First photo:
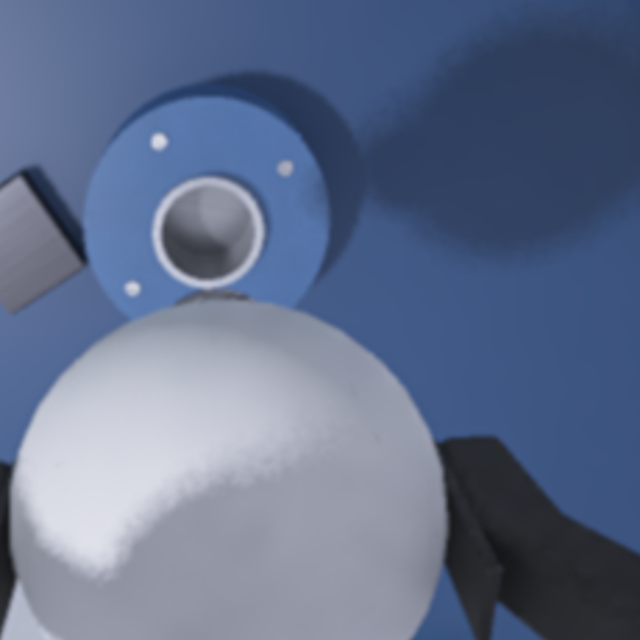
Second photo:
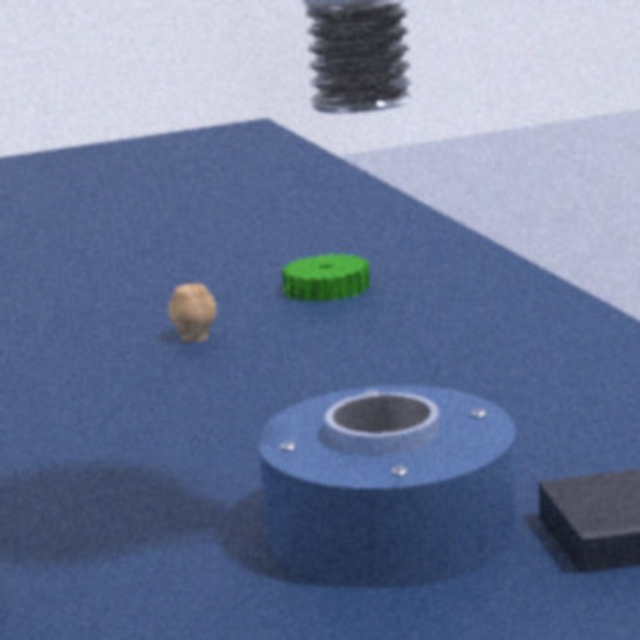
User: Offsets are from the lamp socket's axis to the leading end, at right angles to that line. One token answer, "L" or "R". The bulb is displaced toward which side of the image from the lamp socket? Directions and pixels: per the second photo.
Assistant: L

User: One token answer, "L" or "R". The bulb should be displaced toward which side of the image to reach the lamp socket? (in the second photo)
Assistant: R

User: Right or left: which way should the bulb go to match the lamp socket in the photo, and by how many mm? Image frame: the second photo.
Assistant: Right, 0.9 mm
